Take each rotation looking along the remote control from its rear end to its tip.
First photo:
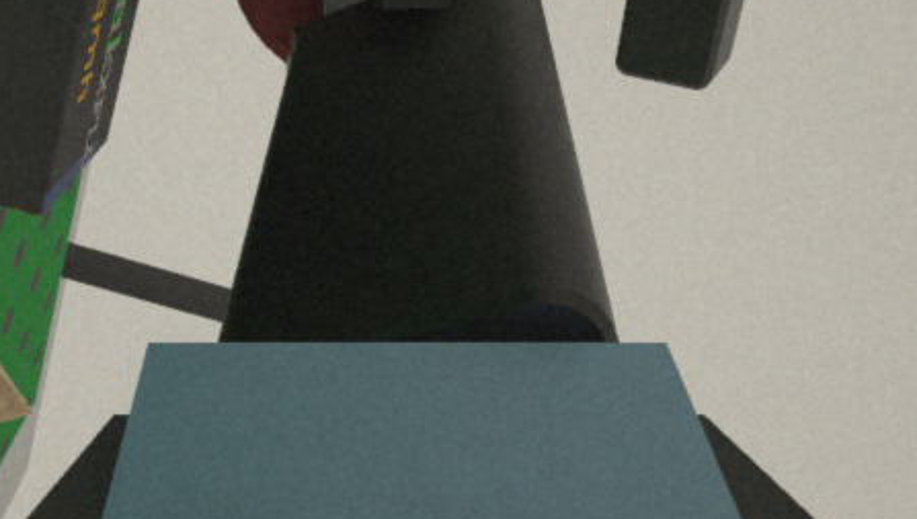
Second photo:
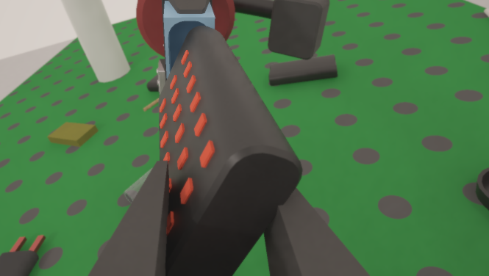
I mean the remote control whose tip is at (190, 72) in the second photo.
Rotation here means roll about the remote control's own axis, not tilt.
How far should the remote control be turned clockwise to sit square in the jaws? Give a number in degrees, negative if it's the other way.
-24.4
